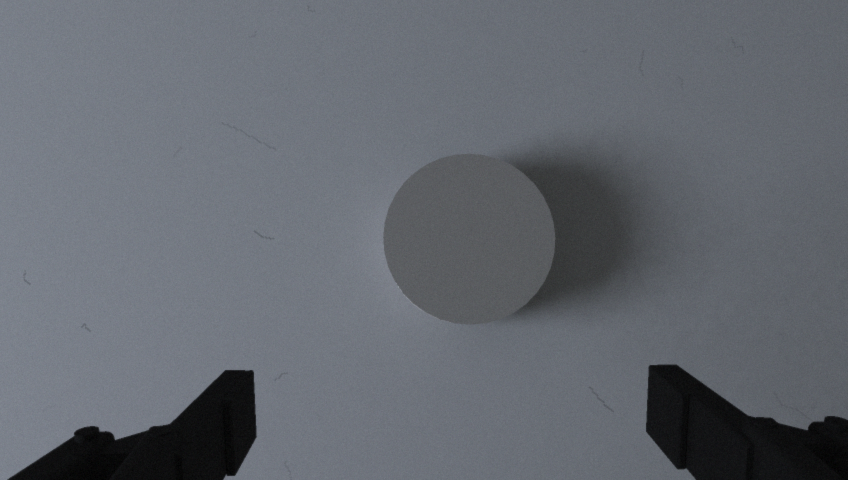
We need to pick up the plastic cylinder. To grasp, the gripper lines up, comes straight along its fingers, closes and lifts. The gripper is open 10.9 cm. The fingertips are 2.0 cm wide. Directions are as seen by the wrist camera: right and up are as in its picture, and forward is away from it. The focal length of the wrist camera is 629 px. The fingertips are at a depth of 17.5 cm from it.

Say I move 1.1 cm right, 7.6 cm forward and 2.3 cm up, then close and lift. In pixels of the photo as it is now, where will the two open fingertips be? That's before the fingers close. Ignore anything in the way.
[334, 296] and [606, 293]

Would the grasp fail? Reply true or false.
true
